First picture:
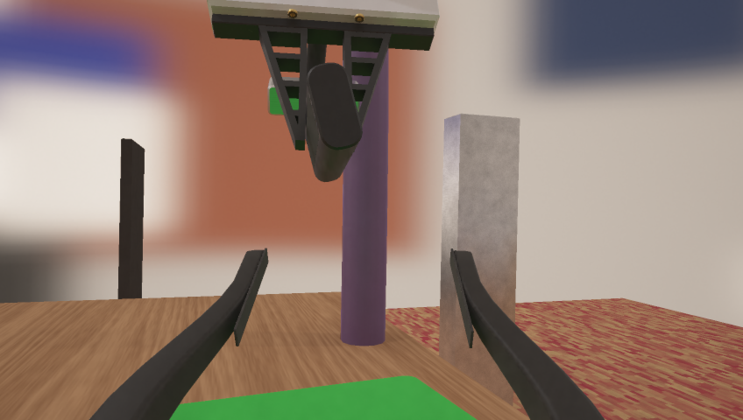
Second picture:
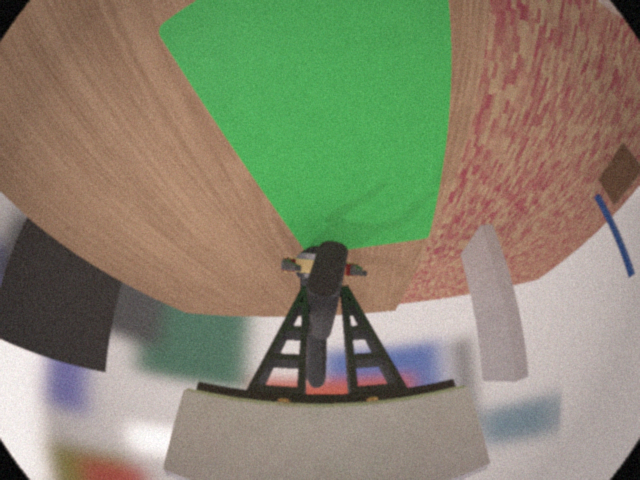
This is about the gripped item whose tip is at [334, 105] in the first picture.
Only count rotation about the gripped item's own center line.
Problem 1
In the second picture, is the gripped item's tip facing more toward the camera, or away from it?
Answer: Away
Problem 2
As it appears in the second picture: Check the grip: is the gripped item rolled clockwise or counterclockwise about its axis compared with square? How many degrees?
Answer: Clockwise, 15.2°
